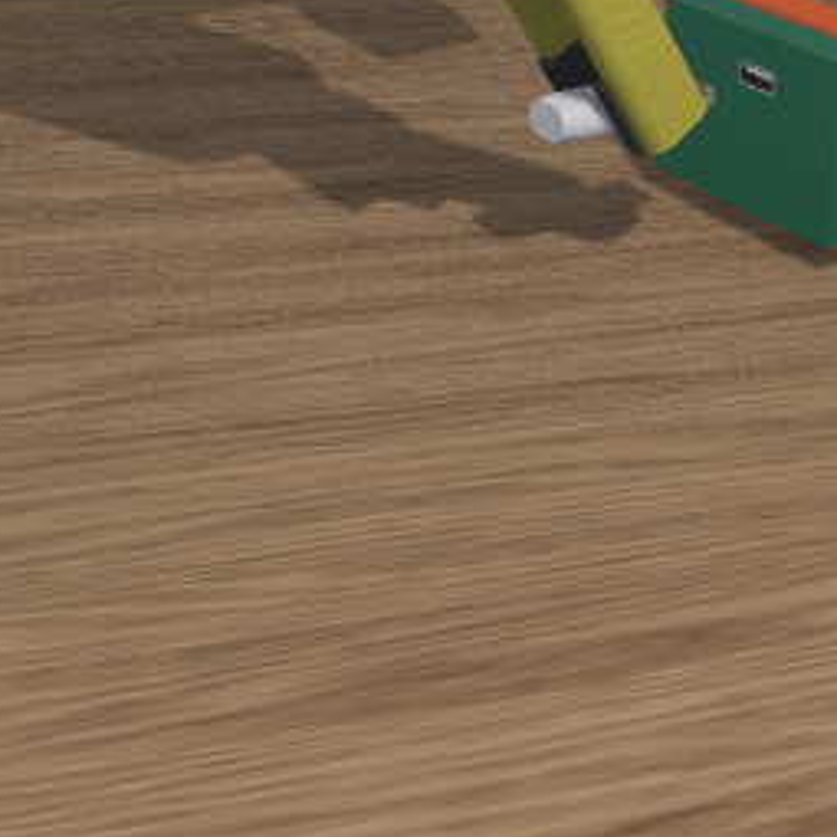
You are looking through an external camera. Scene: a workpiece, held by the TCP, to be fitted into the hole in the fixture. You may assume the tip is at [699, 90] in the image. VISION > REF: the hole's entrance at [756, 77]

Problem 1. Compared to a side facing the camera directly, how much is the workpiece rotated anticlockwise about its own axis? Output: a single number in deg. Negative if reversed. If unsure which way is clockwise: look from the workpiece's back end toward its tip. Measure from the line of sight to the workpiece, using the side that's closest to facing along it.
-23.6
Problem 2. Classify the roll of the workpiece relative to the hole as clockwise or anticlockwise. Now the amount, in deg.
0.0°
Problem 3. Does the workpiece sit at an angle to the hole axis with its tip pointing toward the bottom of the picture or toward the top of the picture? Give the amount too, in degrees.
0.2° down
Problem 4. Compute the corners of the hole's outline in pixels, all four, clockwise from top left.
[741, 62], [773, 75], [772, 93], [740, 80]
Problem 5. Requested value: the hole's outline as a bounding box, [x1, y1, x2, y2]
[740, 62, 773, 93]
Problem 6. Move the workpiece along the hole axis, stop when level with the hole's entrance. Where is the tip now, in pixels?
[756, 78]
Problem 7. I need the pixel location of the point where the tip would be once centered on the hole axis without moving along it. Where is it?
[699, 89]
